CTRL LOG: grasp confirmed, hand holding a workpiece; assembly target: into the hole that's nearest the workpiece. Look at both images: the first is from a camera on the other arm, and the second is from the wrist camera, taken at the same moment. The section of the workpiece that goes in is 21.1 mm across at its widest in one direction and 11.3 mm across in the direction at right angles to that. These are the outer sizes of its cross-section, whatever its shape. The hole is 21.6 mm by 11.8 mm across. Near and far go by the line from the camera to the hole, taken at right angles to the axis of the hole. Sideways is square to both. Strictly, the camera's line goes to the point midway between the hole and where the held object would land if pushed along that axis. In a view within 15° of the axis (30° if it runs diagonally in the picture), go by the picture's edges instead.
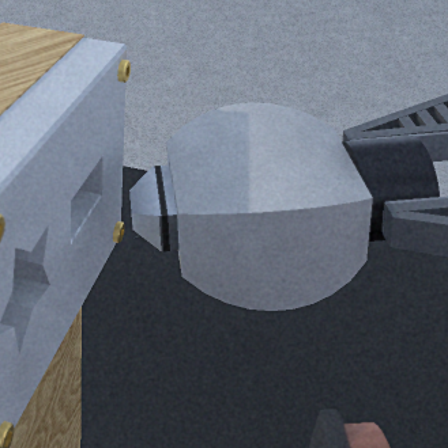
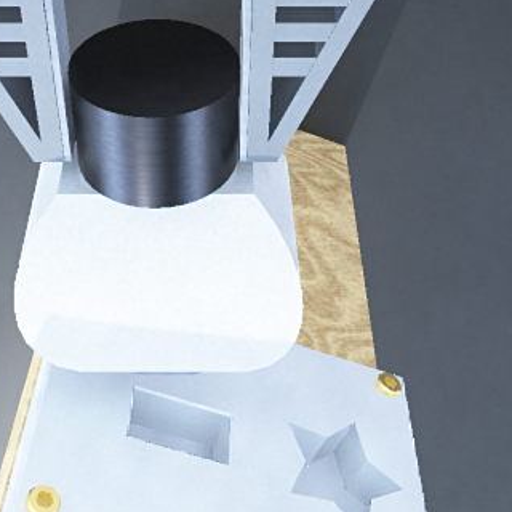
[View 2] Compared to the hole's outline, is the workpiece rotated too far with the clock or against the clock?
against

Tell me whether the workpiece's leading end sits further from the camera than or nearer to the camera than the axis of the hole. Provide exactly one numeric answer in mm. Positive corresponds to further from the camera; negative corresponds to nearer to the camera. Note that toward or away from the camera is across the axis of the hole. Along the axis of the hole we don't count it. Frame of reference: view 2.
3

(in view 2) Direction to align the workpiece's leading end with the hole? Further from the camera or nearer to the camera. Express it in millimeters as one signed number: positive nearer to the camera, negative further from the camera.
3

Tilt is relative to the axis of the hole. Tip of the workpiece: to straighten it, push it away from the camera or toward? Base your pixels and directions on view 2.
Toward

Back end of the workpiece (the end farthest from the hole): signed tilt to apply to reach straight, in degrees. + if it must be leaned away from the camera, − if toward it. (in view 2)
13°

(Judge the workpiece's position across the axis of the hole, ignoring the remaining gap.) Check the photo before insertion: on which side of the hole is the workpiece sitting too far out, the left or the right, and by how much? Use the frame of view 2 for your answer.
The left, 8 mm

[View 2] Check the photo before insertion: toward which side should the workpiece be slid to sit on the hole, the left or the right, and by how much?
The right, 8 mm

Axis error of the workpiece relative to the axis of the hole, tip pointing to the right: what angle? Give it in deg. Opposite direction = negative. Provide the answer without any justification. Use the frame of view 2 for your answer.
17

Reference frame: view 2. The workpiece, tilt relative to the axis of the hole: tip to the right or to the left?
Right
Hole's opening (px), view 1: (87, 197)
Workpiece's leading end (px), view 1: (131, 209)
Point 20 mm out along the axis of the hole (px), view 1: (163, 214)
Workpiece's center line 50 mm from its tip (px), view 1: (323, 193)
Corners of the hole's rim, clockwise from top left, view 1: (102, 157), (101, 194), (71, 241), (71, 201)
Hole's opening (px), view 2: (181, 424)
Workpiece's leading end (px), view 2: (167, 364)
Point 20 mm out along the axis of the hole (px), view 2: (216, 362)
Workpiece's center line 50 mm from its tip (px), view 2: (159, 183)
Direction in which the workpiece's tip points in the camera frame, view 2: [0.00, 0.78, 0.62]
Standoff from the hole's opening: 10 mm
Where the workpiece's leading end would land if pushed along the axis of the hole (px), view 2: (152, 393)
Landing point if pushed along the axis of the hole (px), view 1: (96, 201)
